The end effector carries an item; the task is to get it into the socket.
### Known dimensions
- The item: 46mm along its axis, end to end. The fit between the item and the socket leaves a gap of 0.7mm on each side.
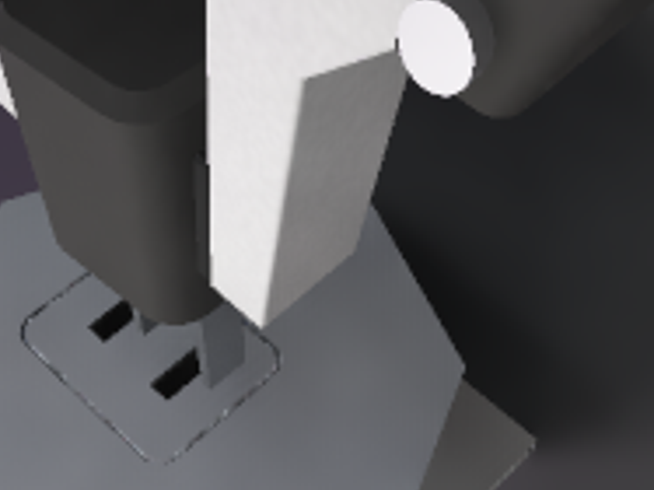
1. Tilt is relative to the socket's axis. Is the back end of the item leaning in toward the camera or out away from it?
away
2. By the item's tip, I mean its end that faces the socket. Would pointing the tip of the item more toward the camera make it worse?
Yes
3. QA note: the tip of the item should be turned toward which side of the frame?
Left
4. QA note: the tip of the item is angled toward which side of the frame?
Right
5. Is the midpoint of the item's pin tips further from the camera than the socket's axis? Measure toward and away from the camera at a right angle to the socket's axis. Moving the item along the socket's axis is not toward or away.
no
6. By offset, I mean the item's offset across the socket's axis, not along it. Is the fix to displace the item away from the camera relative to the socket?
Yes
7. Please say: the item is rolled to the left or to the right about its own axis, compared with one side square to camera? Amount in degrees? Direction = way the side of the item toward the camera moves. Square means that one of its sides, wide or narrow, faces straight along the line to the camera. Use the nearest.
36 degrees right
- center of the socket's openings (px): (149, 344)
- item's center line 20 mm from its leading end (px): (172, 231)
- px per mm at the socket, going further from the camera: 6.3
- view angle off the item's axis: 39 degrees
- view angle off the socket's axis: 33 degrees
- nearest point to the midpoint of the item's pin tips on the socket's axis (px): (146, 327)
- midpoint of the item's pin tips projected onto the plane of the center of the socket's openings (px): (191, 364)
